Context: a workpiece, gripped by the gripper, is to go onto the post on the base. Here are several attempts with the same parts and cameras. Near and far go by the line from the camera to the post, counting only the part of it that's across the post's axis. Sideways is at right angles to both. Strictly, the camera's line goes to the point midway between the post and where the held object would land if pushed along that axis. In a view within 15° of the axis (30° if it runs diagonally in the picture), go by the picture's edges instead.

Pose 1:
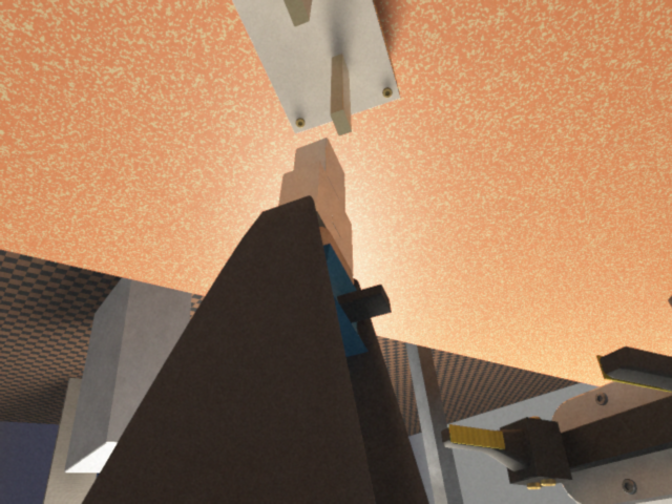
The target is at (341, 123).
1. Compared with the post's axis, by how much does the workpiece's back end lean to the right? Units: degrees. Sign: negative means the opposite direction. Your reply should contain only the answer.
0
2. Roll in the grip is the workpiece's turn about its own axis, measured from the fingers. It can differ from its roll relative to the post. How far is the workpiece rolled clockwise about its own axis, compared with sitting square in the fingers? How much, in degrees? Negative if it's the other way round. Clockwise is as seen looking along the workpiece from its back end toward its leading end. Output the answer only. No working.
0
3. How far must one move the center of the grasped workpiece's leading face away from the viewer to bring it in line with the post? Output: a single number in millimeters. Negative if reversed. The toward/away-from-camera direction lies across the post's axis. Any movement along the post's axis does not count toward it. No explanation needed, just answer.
-4
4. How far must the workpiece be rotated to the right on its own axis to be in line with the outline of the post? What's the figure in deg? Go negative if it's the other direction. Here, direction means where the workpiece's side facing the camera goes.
2
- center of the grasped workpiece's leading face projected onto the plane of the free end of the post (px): (322, 132)

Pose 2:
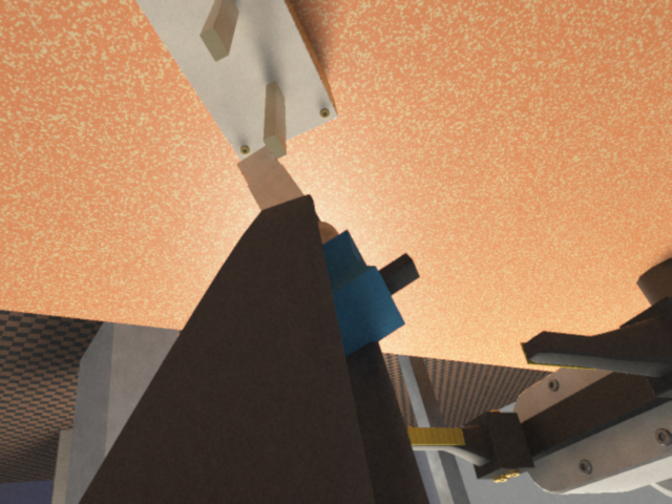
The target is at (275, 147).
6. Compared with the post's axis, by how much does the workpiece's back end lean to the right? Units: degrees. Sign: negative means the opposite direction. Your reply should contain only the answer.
18
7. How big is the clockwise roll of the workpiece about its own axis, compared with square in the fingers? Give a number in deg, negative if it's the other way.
-1
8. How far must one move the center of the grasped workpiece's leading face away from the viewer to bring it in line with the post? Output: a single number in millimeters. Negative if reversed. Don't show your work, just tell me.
4
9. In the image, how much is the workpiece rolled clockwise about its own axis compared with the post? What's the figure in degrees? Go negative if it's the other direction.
1
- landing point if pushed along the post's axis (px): (264, 138)

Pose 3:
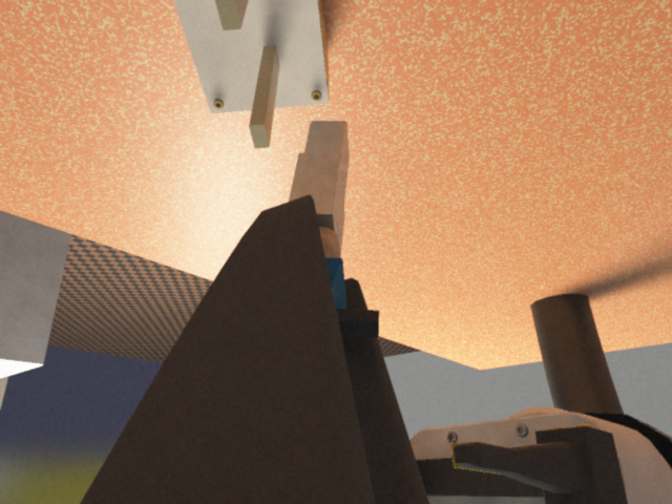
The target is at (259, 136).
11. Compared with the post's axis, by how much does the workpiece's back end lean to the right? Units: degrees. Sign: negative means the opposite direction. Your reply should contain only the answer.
-6
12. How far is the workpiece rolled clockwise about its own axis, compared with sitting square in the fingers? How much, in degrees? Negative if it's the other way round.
20
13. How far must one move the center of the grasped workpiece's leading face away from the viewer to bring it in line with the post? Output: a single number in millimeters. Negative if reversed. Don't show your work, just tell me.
6
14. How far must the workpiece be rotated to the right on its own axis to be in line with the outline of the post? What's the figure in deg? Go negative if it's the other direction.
-1
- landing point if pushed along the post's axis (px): (330, 129)

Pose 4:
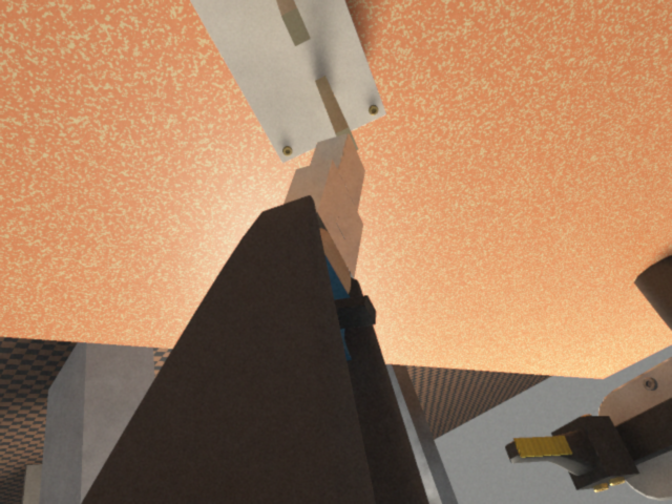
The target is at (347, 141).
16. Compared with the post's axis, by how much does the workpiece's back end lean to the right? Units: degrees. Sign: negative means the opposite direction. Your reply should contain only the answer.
-20
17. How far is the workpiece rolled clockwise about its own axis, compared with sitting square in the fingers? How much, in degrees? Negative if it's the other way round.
0
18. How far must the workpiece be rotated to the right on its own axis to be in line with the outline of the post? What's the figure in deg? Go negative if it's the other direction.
0
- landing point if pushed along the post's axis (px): (336, 144)

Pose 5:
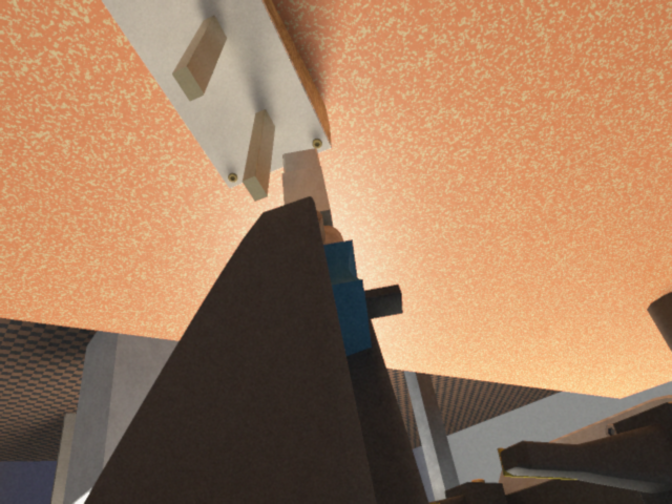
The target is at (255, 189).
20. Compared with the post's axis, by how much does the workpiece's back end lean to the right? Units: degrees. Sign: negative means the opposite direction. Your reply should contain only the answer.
4
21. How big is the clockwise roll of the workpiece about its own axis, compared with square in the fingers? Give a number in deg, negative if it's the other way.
15
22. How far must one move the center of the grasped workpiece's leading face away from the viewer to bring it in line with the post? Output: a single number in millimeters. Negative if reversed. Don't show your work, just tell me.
11
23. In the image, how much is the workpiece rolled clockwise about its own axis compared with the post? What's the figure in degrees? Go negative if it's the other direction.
15
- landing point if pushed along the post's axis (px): (303, 169)

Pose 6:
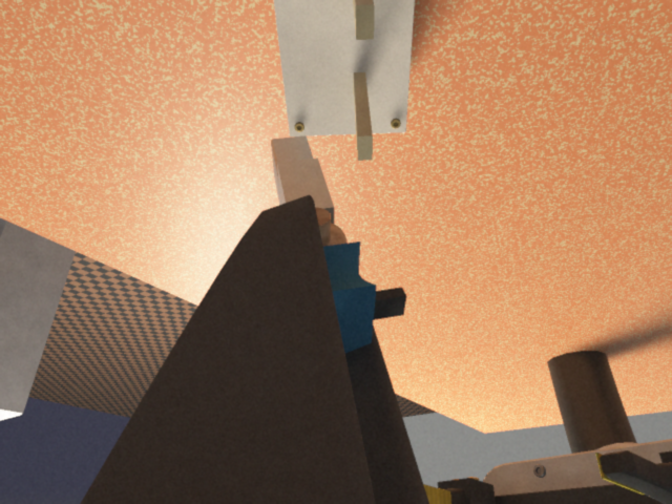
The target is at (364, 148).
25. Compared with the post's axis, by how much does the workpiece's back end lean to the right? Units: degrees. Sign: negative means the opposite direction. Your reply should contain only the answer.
12
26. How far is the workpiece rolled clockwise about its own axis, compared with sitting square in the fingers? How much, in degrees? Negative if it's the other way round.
22
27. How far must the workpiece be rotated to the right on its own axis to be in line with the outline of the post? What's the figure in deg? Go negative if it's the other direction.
-3
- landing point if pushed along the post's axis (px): (291, 147)

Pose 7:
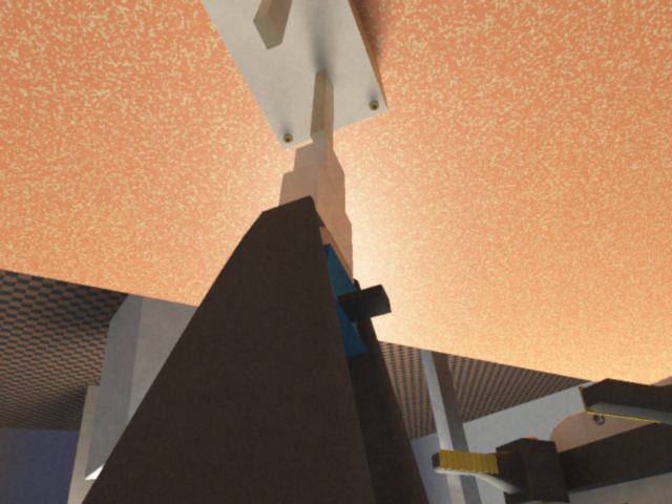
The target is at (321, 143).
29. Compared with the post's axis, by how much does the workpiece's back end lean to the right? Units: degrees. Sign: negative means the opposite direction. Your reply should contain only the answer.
0
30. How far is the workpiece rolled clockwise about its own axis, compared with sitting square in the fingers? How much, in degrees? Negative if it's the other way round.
0
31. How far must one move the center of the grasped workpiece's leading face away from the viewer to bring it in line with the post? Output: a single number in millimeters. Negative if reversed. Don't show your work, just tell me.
0
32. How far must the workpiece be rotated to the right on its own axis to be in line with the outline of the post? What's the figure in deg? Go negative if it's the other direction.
0
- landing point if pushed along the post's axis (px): (321, 143)
